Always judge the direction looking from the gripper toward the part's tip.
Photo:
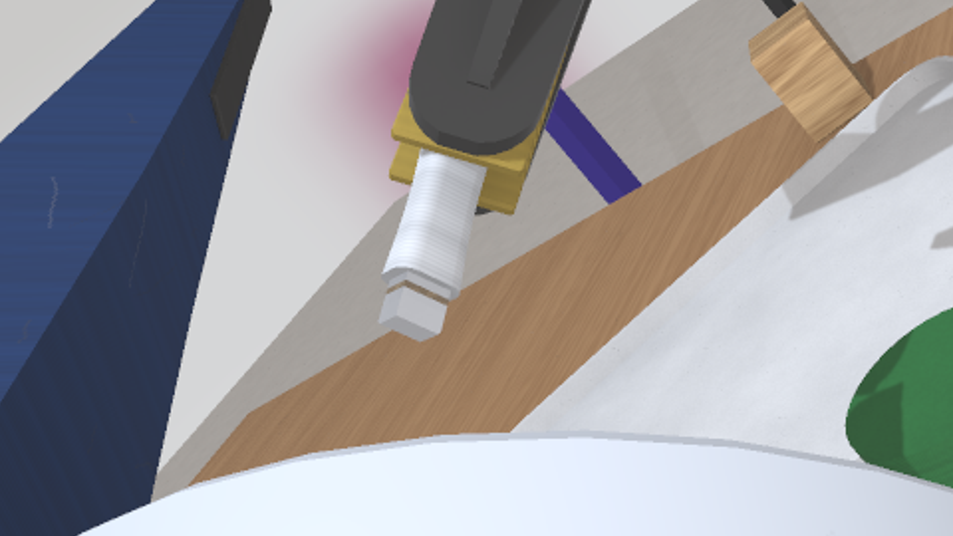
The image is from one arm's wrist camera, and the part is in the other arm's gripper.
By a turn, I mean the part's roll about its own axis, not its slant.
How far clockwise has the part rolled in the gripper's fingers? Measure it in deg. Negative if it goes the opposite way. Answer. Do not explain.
-29
